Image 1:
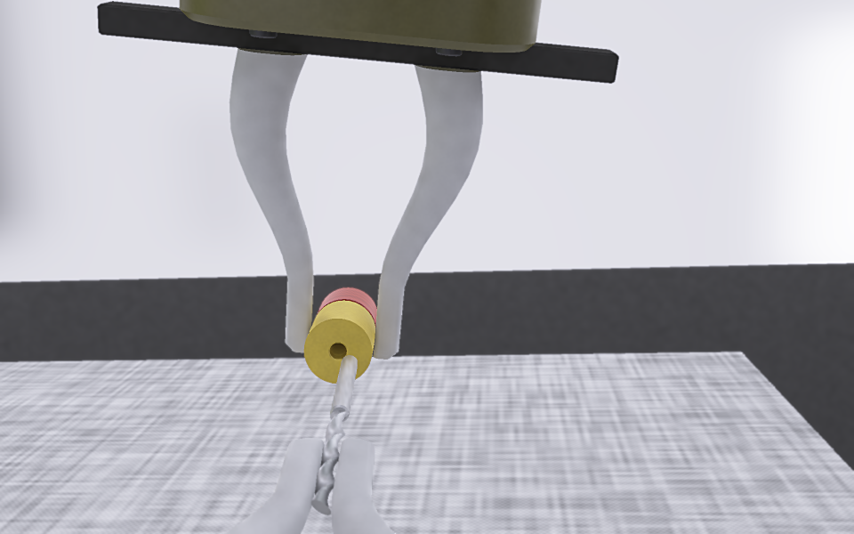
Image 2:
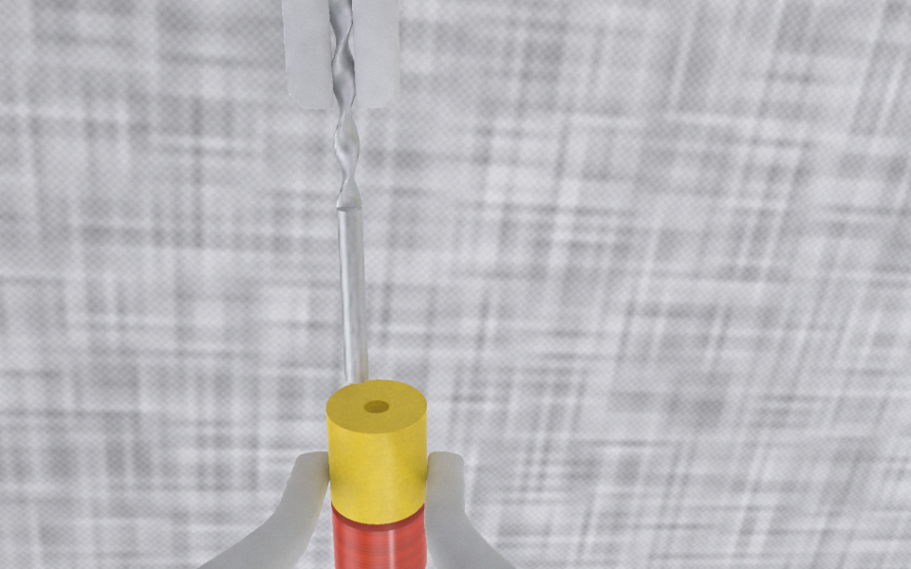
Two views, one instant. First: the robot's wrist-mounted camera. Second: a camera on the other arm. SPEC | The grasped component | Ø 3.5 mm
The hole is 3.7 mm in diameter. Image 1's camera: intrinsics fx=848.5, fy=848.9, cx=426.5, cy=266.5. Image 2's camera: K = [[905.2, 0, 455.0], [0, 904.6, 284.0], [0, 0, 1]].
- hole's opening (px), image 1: (338, 351)
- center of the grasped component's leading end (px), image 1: (349, 362)
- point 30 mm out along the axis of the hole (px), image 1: (323, 400)
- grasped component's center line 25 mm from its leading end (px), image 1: (340, 410)
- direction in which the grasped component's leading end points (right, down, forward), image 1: [-0.02, -0.25, 0.97]
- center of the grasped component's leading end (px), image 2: (356, 380)
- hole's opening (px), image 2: (376, 405)
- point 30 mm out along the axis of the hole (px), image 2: (371, 214)
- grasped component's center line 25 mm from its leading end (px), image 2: (349, 218)
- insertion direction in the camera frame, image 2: [-0.01, 0.91, 0.42]
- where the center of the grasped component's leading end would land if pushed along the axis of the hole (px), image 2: (357, 401)
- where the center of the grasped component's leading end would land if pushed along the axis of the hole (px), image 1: (350, 357)
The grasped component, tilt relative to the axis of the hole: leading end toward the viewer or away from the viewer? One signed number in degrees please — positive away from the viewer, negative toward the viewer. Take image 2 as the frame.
-2.5
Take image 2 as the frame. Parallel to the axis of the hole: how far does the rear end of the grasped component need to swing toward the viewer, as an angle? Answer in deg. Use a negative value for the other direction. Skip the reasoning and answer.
2.5
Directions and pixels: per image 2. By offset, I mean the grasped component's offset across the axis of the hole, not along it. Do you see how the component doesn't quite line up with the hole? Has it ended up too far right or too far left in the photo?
It's ended up too far left.
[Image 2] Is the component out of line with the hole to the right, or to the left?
left
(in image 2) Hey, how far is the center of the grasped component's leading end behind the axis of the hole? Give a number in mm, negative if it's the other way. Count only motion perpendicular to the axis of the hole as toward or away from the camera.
1
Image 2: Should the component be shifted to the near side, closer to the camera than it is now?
Yes
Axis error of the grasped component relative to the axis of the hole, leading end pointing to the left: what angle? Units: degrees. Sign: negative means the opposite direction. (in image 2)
-0.3
